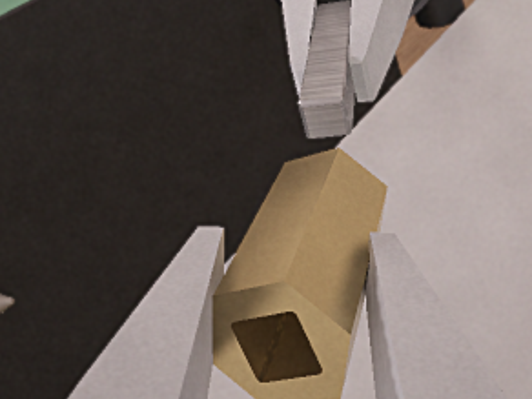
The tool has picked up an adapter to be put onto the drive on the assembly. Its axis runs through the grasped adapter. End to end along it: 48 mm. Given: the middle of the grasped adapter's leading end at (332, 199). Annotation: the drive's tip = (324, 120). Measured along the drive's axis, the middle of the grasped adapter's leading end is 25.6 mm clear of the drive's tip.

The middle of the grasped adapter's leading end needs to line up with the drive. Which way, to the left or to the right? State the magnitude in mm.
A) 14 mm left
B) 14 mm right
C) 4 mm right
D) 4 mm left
D
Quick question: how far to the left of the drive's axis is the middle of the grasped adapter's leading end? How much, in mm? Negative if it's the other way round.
-4
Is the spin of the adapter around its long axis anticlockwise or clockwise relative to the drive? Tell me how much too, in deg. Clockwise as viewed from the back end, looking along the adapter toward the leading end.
anticlockwise, 13°
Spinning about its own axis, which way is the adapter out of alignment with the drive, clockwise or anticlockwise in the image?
It's out anticlockwise.
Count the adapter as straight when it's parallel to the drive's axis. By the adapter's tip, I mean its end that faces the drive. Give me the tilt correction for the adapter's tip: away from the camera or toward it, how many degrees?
Toward the camera, 9°
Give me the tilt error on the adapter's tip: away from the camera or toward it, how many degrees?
Away from the camera, 9°
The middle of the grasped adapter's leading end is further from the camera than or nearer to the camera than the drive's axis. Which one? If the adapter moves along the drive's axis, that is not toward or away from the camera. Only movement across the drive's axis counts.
further
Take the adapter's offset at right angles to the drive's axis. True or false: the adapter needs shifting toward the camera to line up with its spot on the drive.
True
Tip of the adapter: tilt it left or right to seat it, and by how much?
Left by 9°
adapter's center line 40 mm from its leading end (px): (288, 316)
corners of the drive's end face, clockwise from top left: (301, 106), (340, 102), (347, 134), (309, 138)
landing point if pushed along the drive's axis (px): (338, 133)
